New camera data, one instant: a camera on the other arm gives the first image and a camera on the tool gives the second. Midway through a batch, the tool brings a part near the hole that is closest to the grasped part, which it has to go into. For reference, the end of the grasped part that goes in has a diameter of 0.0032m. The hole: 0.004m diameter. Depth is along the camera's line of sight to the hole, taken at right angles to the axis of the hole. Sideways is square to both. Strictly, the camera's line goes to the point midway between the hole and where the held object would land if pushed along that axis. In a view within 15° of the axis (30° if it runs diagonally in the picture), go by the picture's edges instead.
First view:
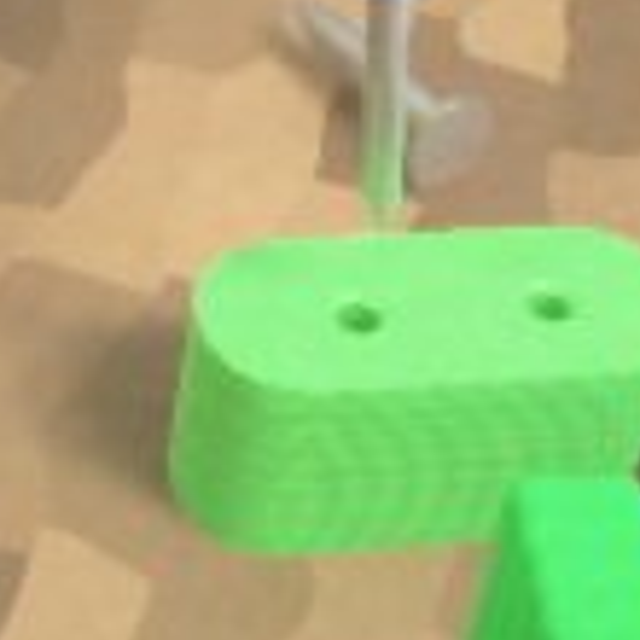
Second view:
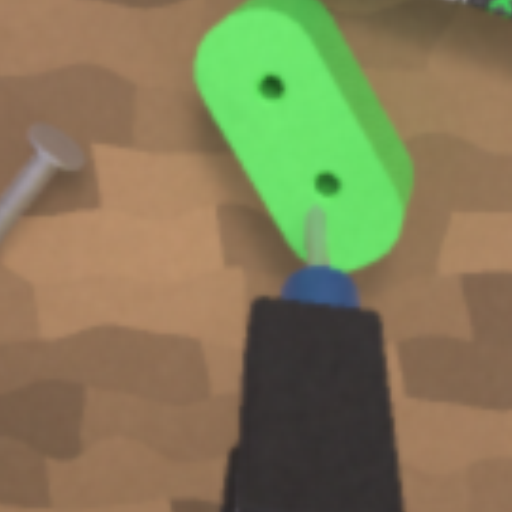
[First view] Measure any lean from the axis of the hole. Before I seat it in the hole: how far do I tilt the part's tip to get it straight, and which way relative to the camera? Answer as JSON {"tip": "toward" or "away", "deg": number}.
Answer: {"tip": "toward", "deg": 9}
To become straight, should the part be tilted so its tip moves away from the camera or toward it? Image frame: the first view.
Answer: It should be tilted so its tip moves toward the camera.
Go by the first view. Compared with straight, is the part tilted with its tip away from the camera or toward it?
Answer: It's tilted with its tip away from the camera.
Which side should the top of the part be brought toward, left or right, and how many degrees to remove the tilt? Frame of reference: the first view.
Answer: Right, 8°
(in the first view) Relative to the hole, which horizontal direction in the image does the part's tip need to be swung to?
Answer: Left
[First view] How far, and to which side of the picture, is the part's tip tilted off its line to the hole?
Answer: 8° to the right
